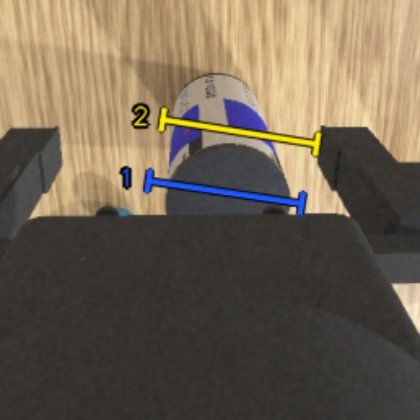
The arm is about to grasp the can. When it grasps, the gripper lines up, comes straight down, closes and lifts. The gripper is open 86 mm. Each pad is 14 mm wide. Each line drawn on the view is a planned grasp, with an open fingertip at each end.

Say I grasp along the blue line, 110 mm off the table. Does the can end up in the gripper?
Yes.
